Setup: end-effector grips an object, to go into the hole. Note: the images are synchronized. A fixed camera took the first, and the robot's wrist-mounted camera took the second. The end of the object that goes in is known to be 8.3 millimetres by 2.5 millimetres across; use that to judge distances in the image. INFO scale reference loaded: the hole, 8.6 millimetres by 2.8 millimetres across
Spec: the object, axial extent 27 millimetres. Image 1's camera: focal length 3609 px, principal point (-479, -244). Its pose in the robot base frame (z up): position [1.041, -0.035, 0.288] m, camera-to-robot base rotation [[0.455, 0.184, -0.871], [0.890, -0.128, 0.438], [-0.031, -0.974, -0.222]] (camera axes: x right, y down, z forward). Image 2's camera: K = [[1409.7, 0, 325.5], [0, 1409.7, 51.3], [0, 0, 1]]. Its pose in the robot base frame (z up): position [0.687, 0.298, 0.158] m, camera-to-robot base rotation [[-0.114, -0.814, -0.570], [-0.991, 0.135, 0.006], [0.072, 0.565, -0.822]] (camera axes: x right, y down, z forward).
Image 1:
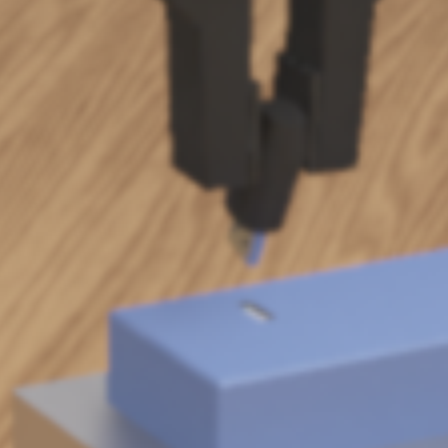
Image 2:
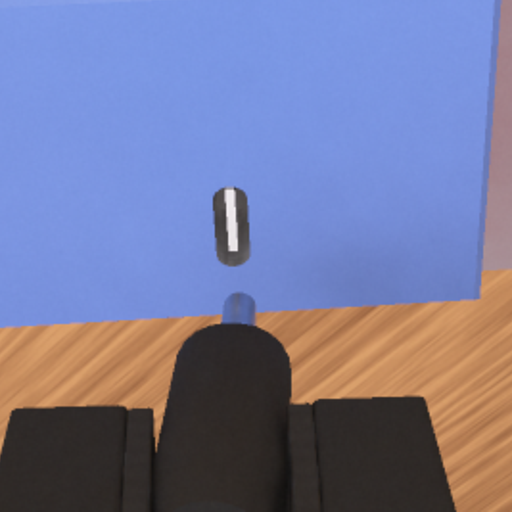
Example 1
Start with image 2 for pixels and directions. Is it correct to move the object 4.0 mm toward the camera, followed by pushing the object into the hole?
Not yet. Tilt the object's back end 5° right and 18° away from the camera, pivoting on its tip. Twist it 3° counterclockwise, as seen from its back end. Then make that move, and slide it straight in.
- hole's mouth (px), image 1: (256, 310)
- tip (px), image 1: (241, 252)
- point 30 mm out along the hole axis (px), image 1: (259, 130)
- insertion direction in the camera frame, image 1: [0.03, 0.97, 0.22]
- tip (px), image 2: (239, 339)
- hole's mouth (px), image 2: (231, 227)
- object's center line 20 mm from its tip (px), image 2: (219, 490)
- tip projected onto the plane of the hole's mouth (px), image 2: (237, 263)
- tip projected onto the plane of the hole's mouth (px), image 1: (241, 302)
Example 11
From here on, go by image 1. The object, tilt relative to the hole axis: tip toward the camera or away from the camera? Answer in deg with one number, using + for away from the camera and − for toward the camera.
13
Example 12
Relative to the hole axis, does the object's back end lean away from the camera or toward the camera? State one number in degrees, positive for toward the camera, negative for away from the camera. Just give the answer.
13
